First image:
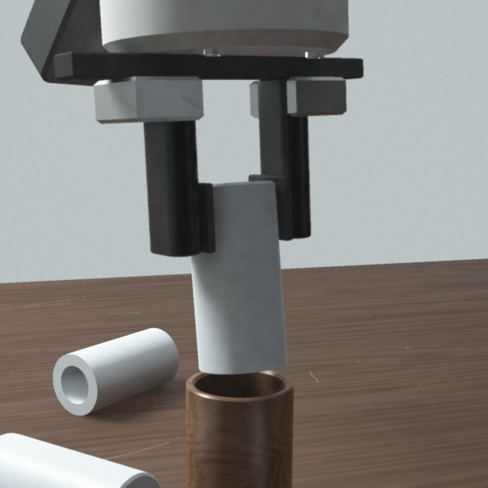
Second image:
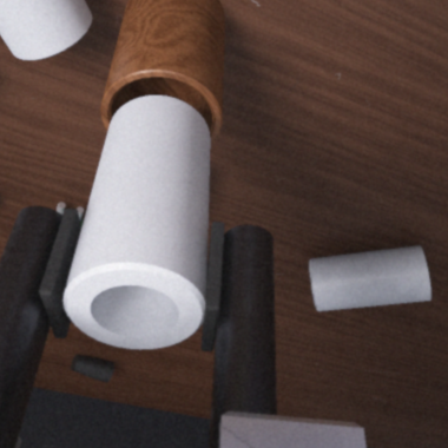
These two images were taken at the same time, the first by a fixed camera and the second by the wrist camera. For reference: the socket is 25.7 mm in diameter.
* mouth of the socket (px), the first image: (240, 381)
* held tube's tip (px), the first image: (243, 365)
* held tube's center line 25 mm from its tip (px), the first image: (236, 277)
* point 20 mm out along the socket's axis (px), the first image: (240, 313)
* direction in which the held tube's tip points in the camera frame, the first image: [0.07, 1.00, 0.03]
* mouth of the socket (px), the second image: (161, 119)
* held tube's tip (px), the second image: (159, 138)
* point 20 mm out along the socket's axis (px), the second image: (153, 179)
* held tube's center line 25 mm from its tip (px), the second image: (149, 209)
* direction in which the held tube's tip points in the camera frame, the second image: [0.01, -0.66, 0.75]
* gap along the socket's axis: 5.3 mm
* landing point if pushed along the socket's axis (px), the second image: (161, 124)
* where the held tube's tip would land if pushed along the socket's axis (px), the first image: (243, 383)
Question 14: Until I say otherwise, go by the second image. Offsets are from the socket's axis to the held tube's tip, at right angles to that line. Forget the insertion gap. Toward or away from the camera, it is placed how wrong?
Too far away from the camera
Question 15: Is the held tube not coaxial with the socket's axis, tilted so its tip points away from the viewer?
yes
